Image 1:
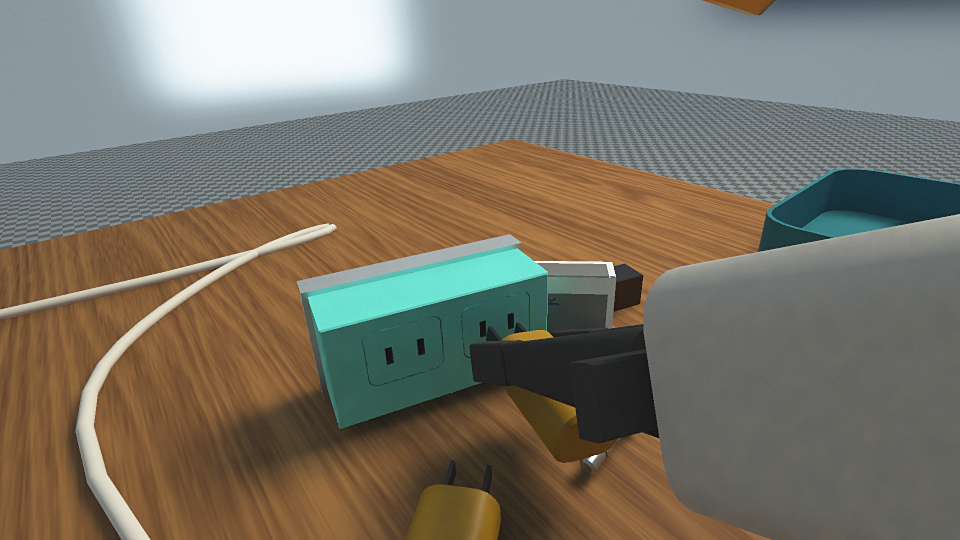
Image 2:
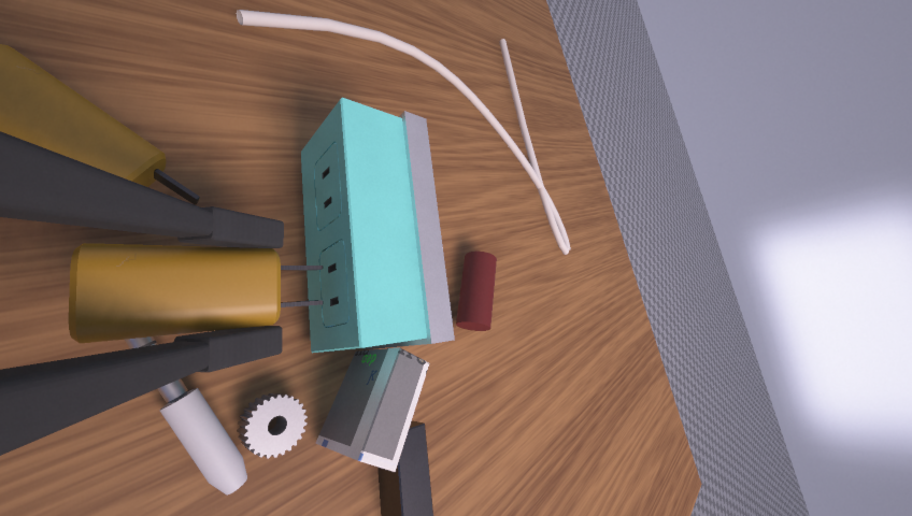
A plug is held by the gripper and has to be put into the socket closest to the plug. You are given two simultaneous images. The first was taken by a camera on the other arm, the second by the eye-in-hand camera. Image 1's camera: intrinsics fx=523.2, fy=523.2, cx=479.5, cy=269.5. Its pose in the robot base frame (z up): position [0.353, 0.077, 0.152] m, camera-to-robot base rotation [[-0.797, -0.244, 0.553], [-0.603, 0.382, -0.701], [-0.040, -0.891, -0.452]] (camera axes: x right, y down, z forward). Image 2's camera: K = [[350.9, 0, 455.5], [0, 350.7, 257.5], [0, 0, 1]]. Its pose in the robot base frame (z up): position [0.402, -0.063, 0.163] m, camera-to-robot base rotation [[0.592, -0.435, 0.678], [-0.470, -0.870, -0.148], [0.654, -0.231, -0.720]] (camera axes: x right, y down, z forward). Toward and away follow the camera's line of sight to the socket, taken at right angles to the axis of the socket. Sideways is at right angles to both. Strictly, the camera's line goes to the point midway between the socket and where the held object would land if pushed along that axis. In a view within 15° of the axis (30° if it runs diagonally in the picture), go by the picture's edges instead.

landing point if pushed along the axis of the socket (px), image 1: (497, 324)
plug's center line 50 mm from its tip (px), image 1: (571, 412)

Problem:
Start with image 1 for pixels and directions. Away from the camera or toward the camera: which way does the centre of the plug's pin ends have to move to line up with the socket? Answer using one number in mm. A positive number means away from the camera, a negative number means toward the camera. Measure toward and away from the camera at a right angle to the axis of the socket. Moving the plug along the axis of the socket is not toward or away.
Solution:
0.1
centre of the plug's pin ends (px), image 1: (502, 330)

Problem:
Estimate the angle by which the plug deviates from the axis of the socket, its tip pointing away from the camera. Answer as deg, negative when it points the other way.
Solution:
-3

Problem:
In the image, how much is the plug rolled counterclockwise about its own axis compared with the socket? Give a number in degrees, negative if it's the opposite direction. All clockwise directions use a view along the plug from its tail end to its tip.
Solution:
-10

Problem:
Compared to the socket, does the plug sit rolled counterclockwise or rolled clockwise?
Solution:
clockwise
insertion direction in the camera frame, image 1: [-0.41, -0.40, 0.82]
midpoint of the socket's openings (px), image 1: (497, 325)
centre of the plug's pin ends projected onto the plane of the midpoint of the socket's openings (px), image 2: (333, 284)
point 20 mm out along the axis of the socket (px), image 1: (520, 350)
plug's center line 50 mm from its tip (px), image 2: (138, 291)
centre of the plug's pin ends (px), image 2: (320, 284)

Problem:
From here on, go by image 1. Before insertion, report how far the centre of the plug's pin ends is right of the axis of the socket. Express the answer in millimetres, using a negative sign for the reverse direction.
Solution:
0.1
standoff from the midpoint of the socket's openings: 4.8 mm
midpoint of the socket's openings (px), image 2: (333, 284)
